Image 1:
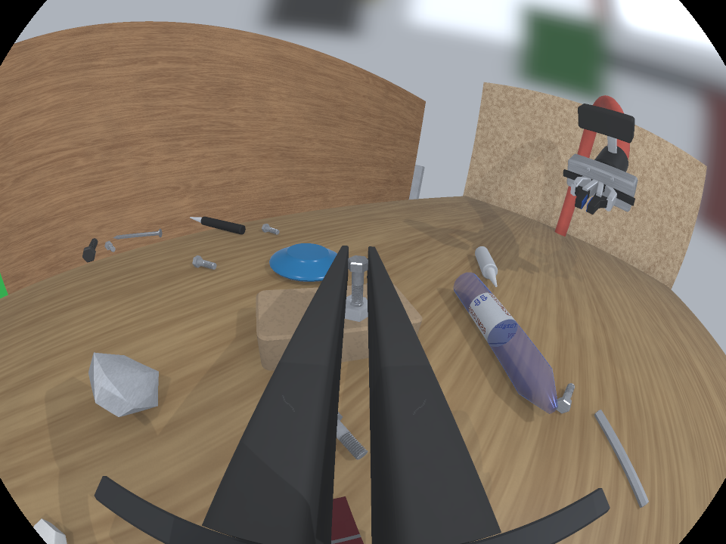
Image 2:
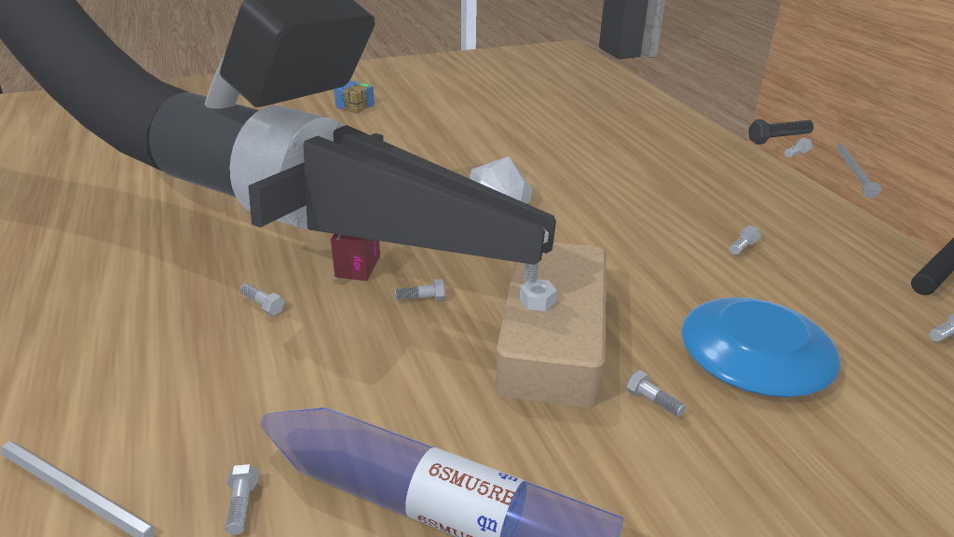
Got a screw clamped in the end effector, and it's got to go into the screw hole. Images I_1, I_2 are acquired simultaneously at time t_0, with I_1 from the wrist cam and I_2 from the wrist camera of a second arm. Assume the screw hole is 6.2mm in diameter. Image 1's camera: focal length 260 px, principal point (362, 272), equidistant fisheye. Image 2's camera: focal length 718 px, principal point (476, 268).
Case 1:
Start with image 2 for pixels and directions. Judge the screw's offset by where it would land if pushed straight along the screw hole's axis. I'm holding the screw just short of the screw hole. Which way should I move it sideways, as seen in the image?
Right.
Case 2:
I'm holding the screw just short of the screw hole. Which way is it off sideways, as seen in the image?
Left.
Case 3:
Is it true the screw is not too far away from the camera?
No
